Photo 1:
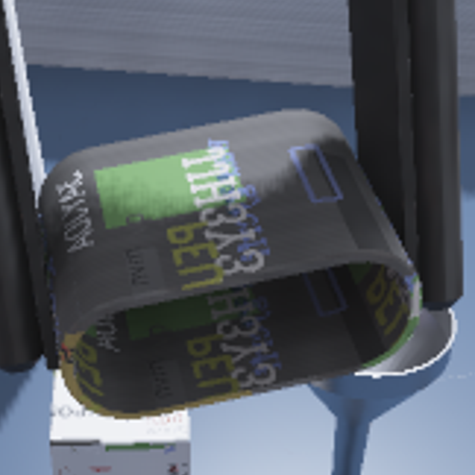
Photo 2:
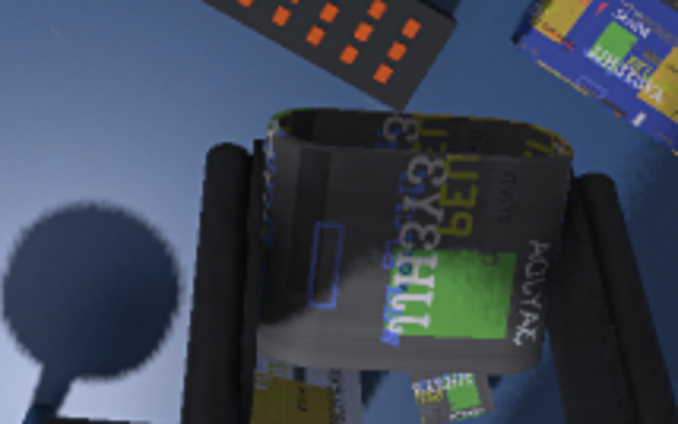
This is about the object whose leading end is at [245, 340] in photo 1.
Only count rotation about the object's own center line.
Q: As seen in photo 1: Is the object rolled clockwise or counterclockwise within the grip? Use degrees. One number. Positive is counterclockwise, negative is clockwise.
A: +5
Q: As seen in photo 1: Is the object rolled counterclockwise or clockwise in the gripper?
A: counterclockwise
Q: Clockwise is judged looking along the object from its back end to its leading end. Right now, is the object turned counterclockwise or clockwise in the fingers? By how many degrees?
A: clockwise, 5 degrees
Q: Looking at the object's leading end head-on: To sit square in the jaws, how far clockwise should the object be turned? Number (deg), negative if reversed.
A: +5
